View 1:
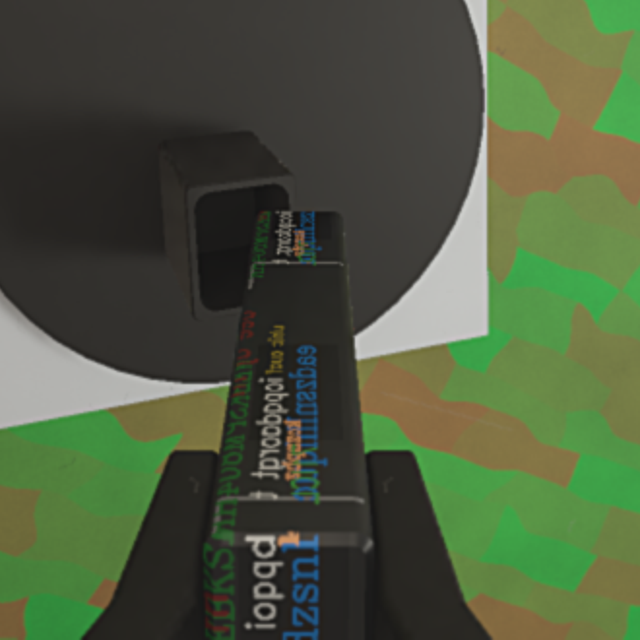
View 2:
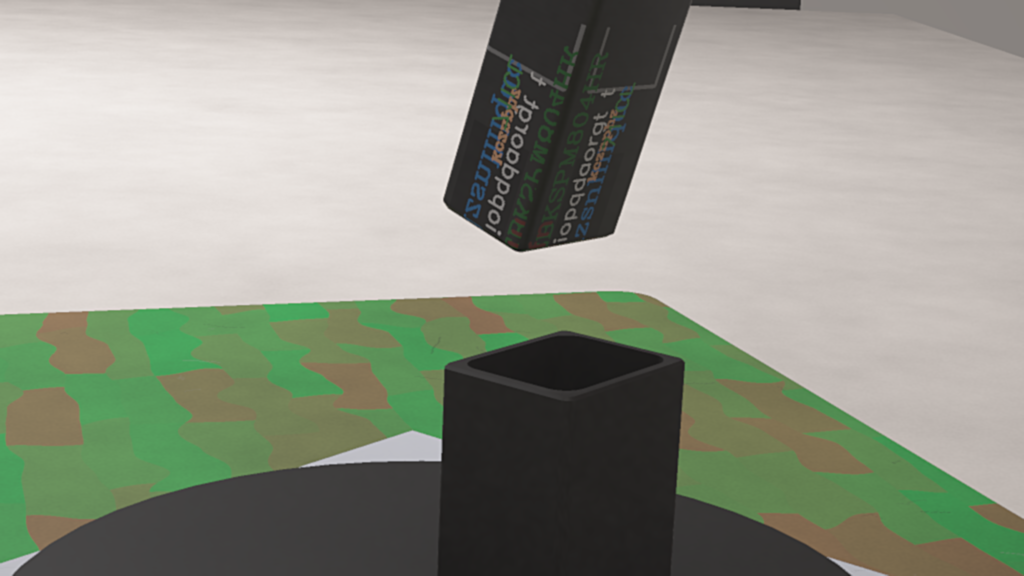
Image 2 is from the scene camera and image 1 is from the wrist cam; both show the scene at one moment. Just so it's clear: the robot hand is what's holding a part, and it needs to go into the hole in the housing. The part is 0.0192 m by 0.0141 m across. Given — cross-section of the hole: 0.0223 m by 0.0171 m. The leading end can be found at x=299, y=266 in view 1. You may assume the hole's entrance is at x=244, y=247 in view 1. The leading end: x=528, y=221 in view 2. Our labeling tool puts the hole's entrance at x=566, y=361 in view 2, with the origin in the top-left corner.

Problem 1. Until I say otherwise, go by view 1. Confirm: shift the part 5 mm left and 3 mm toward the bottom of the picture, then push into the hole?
Not yet. Swing the part's tail end 17 deg right, pivoting on its leading end. Twist it 2 deg counterclockwise, as seen from its tail end. Then make that move, and slide it straight in.
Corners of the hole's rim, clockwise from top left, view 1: x=193, y=194, x=288, y=181, x=293, y=298, x=200, y=313
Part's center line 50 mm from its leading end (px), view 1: x=294, y=452
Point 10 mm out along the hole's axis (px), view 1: x=258, y=269
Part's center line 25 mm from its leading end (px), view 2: x=587, y=32
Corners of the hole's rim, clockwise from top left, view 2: x=456, y=364, x=565, y=332, x=673, y=358, x=567, y=394
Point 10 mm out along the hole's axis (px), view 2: x=570, y=283
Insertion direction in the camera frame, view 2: [-0.04, 0.97, 0.23]
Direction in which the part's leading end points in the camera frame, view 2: [-0.27, 0.88, 0.40]
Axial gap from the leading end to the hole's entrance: 17 mm
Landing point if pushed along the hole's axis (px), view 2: x=521, y=357
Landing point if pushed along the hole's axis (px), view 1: x=271, y=229
